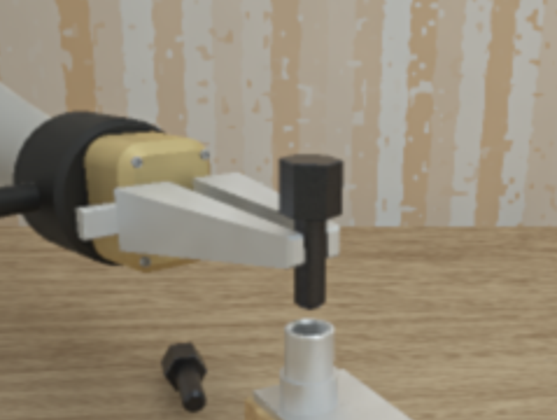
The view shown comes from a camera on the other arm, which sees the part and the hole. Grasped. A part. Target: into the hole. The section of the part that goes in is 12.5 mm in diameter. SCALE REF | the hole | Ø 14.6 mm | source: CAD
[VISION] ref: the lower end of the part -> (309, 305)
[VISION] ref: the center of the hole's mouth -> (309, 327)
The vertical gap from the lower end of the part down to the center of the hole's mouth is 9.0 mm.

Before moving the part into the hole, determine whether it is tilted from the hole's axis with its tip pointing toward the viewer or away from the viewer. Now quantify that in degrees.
0 deg
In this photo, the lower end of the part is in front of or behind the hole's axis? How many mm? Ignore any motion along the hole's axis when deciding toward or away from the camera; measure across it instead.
Hard to tell from this view: probably between 7 mm in front and 4 mm behind. I'd look again from closer, or from another side.
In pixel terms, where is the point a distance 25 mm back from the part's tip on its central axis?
(310, 243)
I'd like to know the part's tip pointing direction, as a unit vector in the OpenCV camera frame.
[-0.05, 0.94, 0.33]
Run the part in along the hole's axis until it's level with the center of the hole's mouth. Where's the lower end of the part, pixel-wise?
(309, 327)
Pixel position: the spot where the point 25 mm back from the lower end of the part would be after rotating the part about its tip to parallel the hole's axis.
(310, 243)
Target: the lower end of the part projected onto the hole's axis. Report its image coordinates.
(309, 305)
